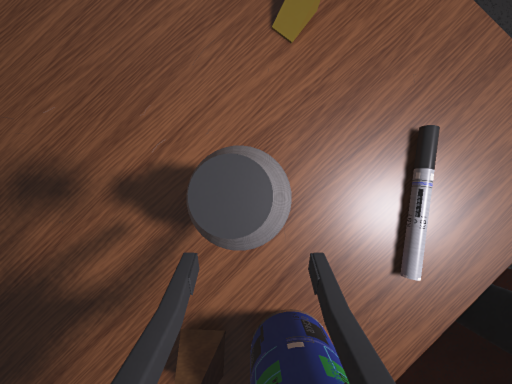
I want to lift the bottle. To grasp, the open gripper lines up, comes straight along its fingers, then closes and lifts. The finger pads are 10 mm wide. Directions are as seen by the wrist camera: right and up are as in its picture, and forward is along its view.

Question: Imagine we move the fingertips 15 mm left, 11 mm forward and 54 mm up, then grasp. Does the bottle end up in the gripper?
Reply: Yes

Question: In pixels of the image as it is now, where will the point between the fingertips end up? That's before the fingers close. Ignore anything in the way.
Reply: [222, 144]

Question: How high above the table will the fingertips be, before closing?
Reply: 118 mm
